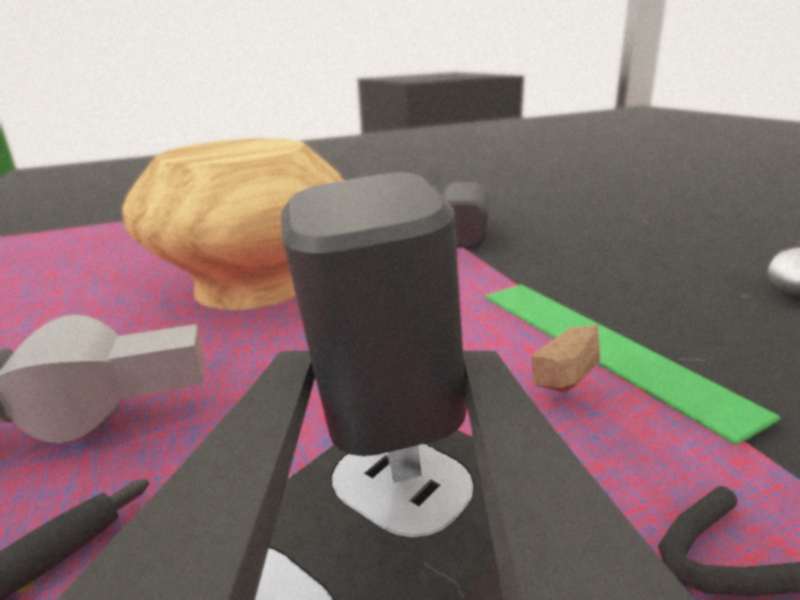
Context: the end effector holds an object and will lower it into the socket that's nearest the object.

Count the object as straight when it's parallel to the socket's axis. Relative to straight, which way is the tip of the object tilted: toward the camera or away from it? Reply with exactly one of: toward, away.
away

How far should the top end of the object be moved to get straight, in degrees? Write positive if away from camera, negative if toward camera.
+5°

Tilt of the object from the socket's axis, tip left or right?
Right

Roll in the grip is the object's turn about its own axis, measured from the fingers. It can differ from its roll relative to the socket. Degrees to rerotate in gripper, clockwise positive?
+12°

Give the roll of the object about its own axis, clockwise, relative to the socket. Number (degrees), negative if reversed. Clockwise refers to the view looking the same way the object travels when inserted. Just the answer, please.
+39

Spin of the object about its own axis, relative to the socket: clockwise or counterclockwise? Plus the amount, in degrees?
Clockwise, 39 deg

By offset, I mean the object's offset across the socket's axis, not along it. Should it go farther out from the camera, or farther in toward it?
Farther in toward the camera, 5.8 mm.
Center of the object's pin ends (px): (401, 456)
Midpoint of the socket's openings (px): (401, 478)
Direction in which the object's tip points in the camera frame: [0.11, 0.86, 0.50]
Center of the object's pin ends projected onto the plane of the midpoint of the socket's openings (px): (401, 459)
